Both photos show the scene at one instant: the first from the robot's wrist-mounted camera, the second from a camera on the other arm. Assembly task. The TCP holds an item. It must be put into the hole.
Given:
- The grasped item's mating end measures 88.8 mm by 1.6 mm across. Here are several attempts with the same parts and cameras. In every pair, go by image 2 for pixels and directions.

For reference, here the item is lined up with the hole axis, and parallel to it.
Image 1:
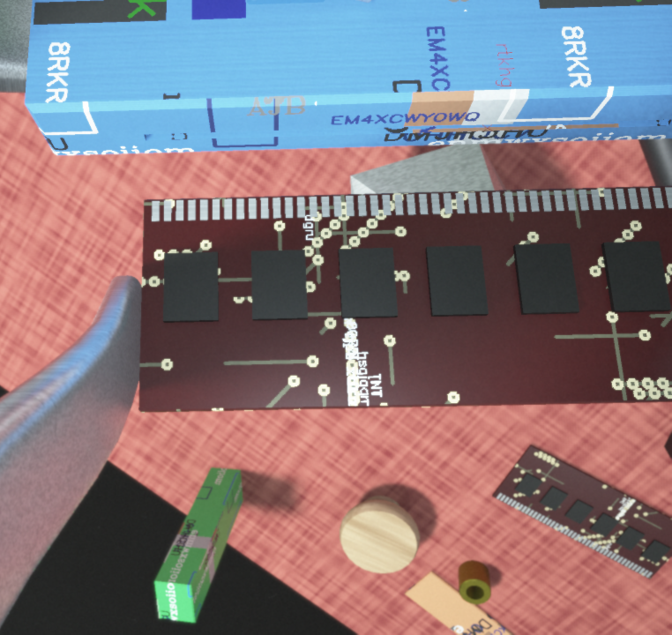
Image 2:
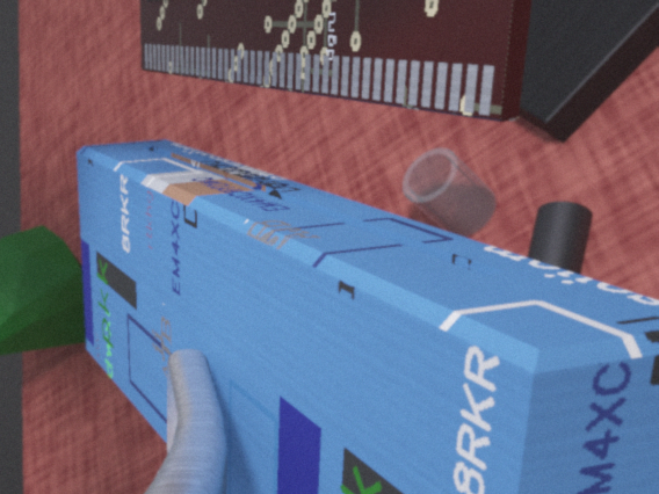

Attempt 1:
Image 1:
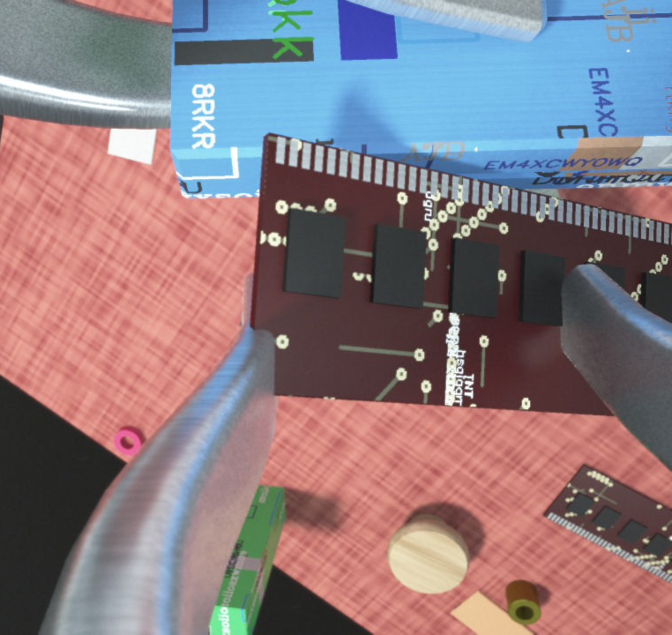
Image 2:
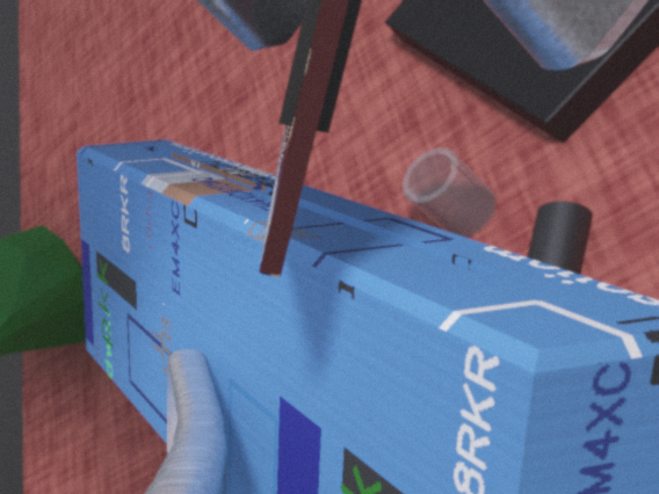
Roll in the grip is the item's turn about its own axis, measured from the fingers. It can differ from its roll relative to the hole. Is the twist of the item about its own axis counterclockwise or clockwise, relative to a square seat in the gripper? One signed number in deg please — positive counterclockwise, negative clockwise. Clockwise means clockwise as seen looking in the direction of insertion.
-26.3
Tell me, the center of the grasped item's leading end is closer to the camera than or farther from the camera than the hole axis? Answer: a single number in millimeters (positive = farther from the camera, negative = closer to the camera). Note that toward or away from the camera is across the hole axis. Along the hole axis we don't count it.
-7.9
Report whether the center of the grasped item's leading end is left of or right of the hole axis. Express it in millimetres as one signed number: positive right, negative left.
2.4
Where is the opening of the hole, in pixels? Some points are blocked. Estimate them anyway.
(262, 188)
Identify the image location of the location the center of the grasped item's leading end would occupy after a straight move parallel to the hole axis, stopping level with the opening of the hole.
(282, 200)
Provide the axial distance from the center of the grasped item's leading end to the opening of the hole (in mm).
2.9 mm

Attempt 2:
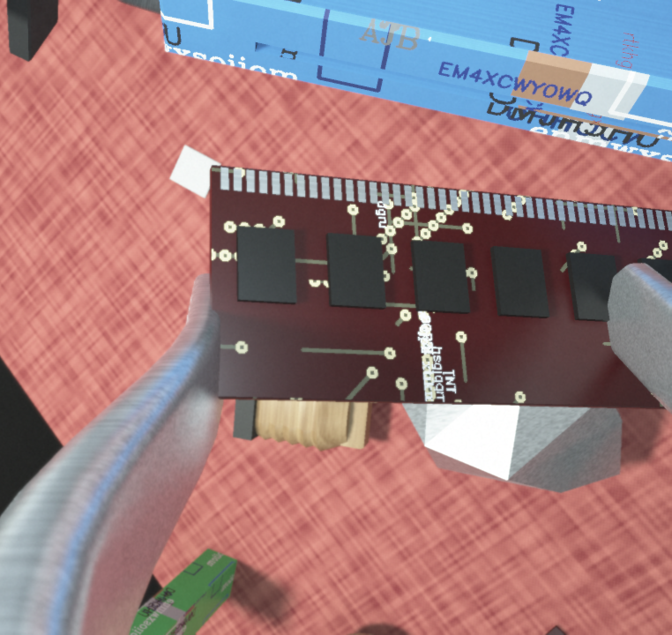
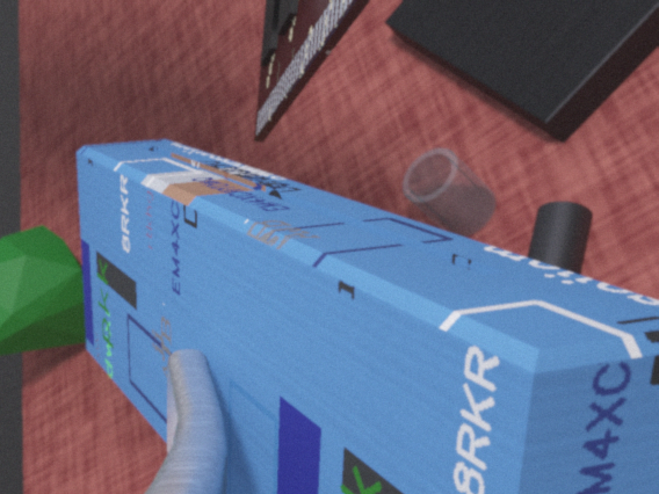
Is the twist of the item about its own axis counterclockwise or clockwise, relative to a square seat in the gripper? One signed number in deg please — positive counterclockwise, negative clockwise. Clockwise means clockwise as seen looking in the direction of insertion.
-15.7
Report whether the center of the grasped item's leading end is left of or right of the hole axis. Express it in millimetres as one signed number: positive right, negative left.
6.7
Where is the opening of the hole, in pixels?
(262, 188)
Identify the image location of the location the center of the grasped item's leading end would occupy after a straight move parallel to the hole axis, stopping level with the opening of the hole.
(318, 187)
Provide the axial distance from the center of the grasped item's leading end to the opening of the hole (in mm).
15.2 mm

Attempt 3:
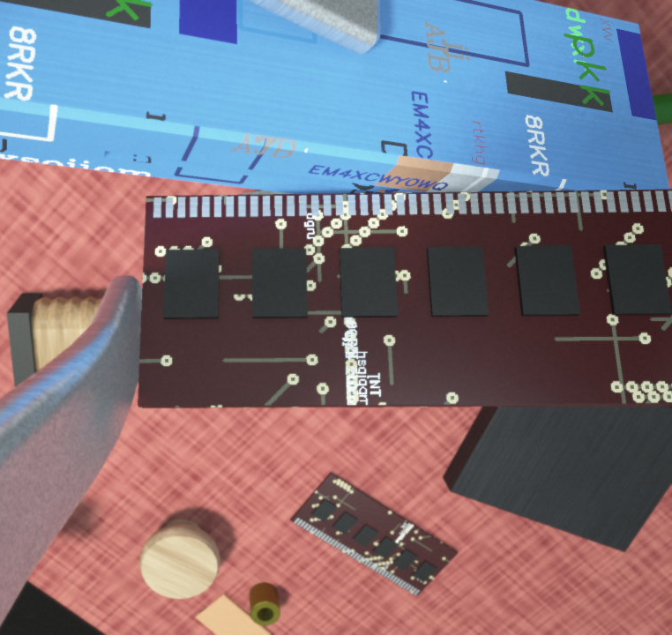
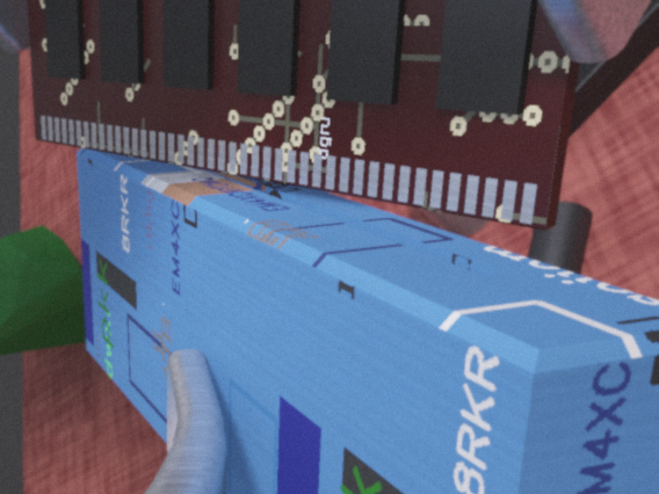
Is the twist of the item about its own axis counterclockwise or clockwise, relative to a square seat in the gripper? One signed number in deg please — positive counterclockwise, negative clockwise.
0.0
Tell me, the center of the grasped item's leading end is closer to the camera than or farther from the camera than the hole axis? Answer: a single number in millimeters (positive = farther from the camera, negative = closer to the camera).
4.3
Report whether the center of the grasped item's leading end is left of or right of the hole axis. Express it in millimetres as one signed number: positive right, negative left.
-4.7
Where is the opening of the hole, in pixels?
(262, 188)
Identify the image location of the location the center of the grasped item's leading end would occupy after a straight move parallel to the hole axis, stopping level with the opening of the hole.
(224, 183)
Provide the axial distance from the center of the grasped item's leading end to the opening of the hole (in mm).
1.4 mm

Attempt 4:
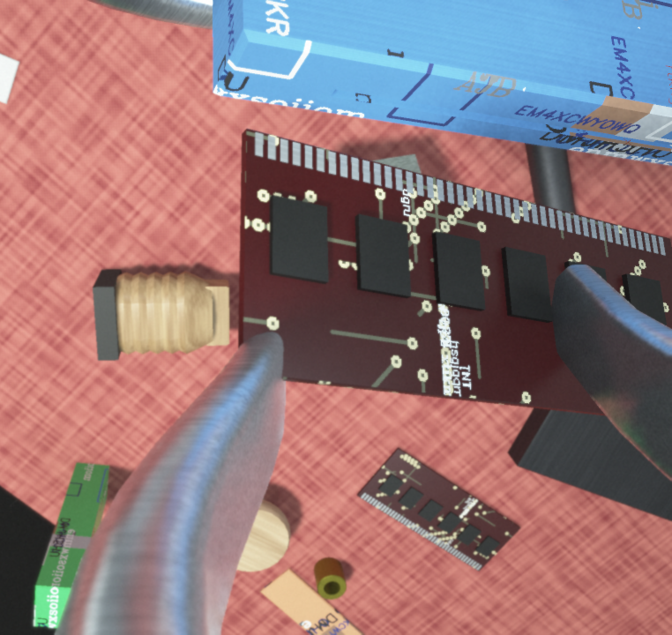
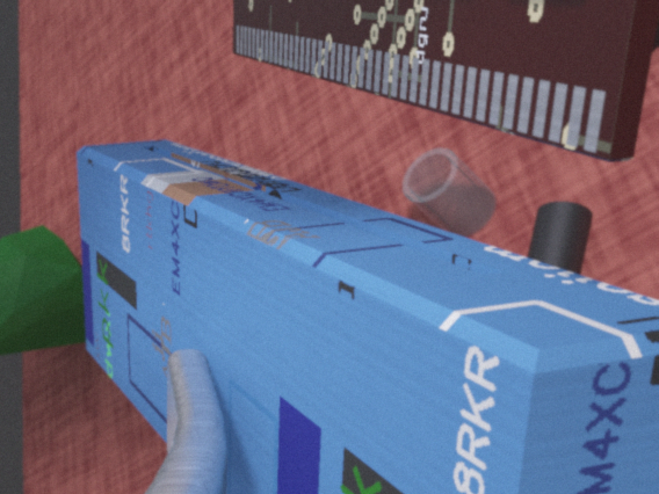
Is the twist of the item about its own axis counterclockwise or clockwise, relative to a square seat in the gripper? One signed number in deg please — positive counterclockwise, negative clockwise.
-27.1
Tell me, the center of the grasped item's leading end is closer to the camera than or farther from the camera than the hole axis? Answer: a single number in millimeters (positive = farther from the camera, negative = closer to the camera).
-14.1
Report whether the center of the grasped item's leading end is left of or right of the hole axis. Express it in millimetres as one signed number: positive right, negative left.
9.3
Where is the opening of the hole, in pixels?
(262, 188)
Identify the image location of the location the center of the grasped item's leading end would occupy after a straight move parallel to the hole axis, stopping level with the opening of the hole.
(345, 211)
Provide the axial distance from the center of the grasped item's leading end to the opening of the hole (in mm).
12.7 mm
